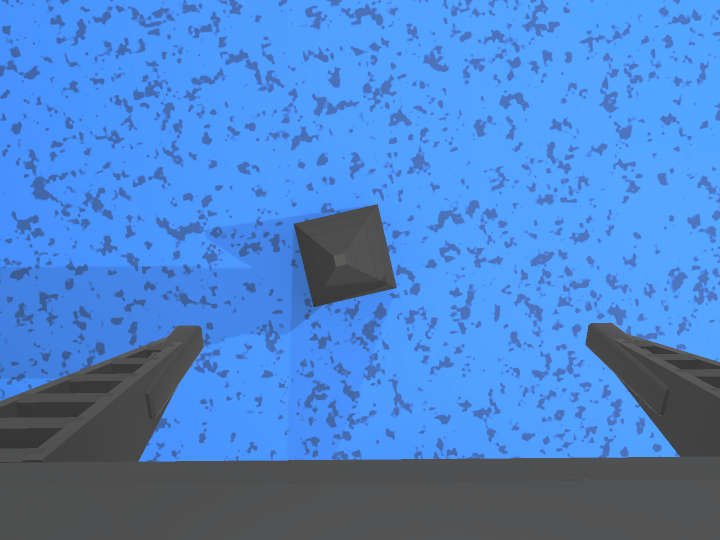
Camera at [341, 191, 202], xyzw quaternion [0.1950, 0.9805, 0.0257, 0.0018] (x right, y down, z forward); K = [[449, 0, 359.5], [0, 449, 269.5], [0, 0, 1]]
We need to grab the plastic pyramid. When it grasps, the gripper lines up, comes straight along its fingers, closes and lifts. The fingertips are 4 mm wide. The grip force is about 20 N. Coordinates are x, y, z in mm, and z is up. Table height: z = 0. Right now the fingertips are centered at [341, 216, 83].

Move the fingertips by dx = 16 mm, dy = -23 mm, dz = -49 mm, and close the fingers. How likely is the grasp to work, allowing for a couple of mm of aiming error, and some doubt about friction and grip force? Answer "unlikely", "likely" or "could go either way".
likely
